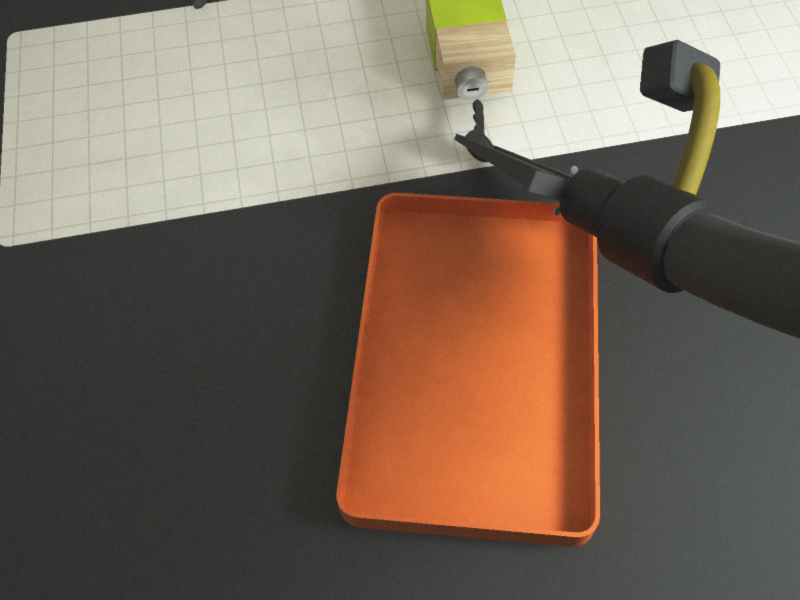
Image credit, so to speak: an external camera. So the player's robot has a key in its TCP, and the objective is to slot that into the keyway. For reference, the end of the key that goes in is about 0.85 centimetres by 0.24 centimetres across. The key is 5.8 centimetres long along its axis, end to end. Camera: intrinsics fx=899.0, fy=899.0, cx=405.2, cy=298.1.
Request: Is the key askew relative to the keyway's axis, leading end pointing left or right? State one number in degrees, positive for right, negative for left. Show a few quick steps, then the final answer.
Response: Leading end at (477, 100)
50 mm back along its center line: (479, 150)
If it were straight, that would be at (490, 153)
The difference has a component of 9.4 px left
At about 1.44 px/mm, that's 9.4 / 1.44 = 6.5 mm
Its back end leans asin(6.5 / 50) = 7° that way, so its leading end points right
Final answer: 7
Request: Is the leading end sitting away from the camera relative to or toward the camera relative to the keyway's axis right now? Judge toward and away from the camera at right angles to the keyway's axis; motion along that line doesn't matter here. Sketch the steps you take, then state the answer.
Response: Leading end at (477, 100), keyway at (472, 89)
Gap along the axis ≈ 6.7 mm
Pushed straight in, it lands at (475, 93)
Its miss has a component of 5.0 px away from the camera
Scale that way ≈ 0.94 px/mm
Offset = 5.0 / 0.94 = 5.3 mm
Final answer: Away
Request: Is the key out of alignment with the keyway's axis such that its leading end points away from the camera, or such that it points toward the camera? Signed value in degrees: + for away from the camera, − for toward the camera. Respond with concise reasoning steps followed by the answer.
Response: Leading end at (477, 100)
50 mm back along its center line: (479, 150)
If it were straight, that would be at (490, 153)
The difference has a component of 4.4 px toward the camera
At about 0.89 px/mm, that's 4.4 / 0.89 = 4.9 mm
Its back end leans asin(4.9 / 50) = 6° that way, so its leading end points away from the camera
Final answer: 6
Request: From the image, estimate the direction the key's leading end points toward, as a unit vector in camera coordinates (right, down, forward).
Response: [0.01, -0.83, 0.56]
